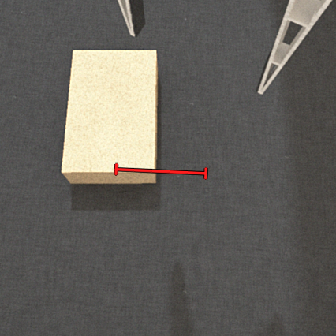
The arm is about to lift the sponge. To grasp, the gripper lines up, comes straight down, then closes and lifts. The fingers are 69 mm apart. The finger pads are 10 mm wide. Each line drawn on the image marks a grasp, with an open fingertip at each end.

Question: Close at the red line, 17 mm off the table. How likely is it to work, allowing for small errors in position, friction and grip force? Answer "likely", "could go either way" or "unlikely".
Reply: unlikely
